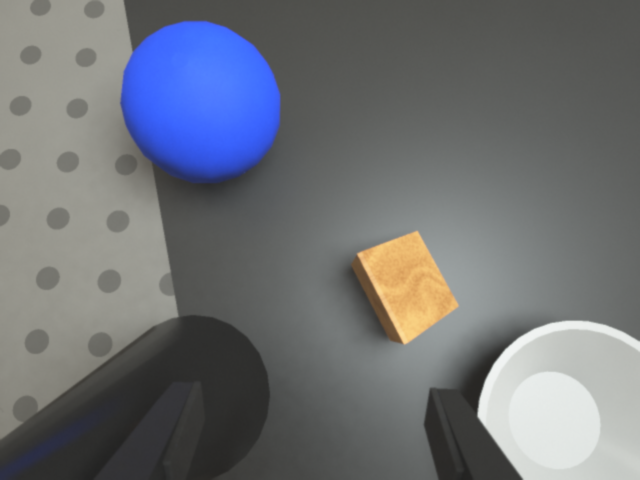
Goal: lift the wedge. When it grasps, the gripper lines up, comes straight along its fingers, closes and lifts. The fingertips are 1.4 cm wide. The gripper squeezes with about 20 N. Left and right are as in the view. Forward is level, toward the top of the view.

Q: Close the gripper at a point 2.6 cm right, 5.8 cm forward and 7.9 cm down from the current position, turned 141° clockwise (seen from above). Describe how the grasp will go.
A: It slips out as the fingers close.
